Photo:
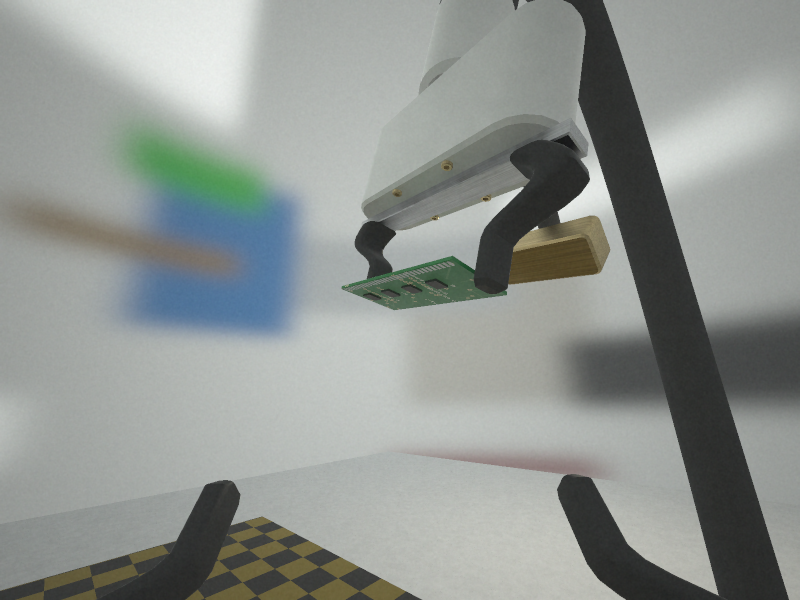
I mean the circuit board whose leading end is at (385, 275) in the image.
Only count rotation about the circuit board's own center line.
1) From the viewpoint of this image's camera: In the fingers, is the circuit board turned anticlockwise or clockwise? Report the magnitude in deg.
5° anticlockwise
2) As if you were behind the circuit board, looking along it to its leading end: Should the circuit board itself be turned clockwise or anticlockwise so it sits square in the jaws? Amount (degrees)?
5° anticlockwise
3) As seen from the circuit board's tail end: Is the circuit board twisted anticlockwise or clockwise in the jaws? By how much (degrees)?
5° clockwise
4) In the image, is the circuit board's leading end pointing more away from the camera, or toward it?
toward
